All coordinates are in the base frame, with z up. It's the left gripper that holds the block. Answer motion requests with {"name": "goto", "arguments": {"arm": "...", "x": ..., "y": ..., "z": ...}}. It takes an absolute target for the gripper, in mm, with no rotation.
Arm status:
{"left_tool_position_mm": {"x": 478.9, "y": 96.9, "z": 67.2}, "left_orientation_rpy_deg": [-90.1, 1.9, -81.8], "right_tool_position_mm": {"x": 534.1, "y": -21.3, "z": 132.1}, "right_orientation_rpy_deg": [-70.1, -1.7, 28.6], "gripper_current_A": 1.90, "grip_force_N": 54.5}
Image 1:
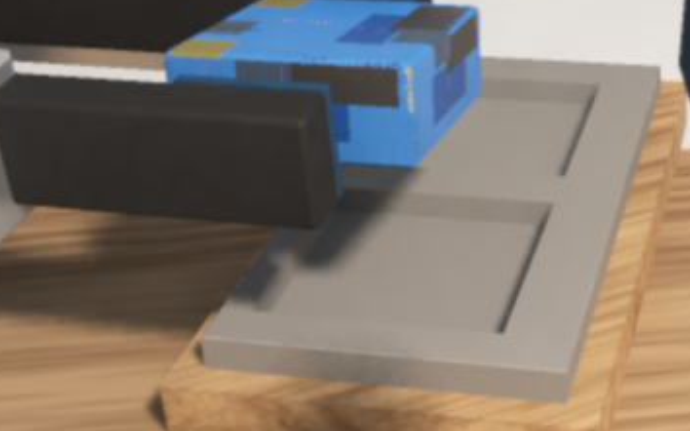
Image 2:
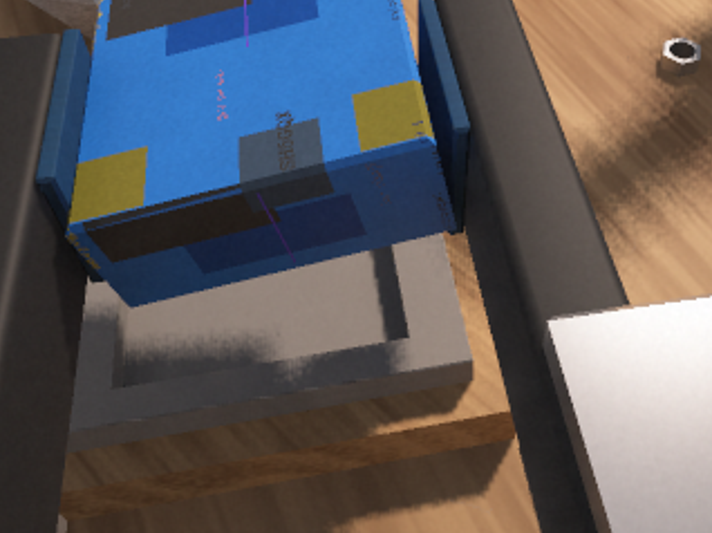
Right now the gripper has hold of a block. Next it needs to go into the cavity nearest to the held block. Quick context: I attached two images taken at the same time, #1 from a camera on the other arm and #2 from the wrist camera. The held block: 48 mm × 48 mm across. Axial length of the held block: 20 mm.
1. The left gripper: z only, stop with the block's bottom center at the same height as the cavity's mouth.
{"name": "goto", "arguments": {"arm": "left", "x": 478.9, "y": 96.9, "z": 30.6}}

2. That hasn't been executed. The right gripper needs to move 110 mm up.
{"name": "goto", "arguments": {"arm": "right", "x": 534.1, "y": -21.3, "z": 242.1}}
